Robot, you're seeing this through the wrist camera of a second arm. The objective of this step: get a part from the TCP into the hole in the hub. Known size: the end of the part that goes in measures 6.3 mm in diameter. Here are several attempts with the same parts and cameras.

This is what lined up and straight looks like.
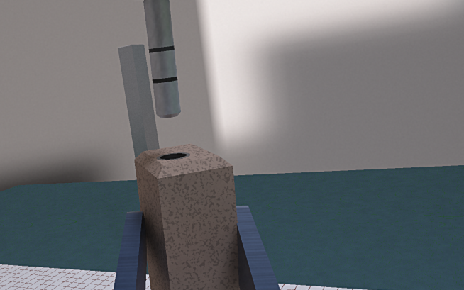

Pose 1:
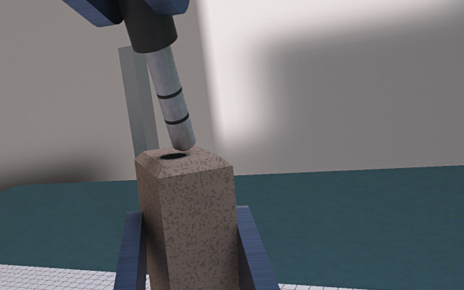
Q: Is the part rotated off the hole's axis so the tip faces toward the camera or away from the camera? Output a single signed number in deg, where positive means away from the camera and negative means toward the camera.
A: 23

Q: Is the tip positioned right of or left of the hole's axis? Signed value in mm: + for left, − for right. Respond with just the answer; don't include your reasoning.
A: -3.3

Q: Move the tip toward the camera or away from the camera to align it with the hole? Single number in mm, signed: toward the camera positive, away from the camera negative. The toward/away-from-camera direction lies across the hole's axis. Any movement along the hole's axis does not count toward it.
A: 1.7

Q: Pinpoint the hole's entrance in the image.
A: (173, 156)

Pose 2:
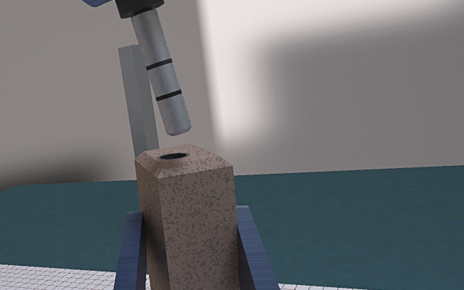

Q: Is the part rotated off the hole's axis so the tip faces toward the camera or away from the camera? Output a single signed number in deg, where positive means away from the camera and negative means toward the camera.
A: -4

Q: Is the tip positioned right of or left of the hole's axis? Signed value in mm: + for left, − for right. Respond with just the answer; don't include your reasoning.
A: -2.4

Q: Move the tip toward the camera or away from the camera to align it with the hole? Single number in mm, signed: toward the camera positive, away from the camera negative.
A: -9.8

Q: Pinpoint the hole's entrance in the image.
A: (173, 156)

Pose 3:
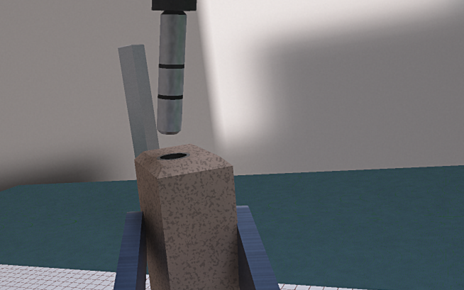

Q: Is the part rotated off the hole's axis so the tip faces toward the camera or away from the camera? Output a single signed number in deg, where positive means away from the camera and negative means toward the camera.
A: 3

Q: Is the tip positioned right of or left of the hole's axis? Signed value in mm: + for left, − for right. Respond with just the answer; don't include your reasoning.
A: 0.5

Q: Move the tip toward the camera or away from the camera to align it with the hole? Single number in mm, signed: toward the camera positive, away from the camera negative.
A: -1.3

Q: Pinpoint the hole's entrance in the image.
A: (173, 156)

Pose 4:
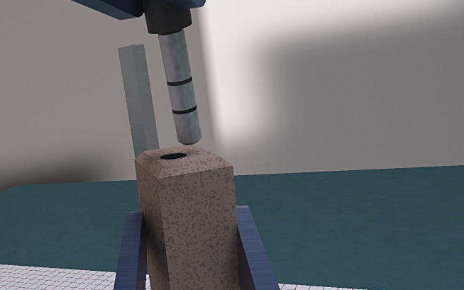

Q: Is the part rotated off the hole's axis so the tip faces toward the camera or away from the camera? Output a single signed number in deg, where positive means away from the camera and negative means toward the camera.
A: 12

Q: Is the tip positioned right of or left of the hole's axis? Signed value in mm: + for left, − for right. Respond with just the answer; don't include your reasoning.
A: -4.8

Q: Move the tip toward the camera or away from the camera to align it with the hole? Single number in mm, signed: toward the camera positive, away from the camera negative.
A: 2.0

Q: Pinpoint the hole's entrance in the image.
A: (173, 156)
